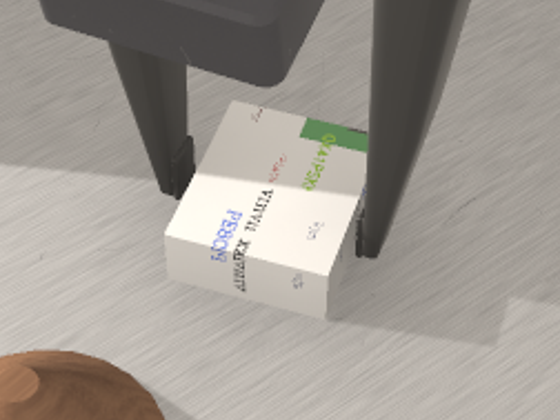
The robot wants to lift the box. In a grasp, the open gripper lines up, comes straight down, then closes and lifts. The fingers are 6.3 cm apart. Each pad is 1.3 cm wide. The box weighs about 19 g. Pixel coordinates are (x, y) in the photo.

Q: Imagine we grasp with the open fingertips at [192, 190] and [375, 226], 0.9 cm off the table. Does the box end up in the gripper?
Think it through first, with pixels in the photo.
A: Way in: clear.
The fingers overlap it by 1.3 cm from their tips.
Width at the pads: 5.4 cm
Once gripped, the pads press on it head-on.
Weight: about 19 g
Center of mass: [277, 206], 0.1 cm horizontally from the middle of where it's gripped
The pads can hold that.
Answer: Yes.
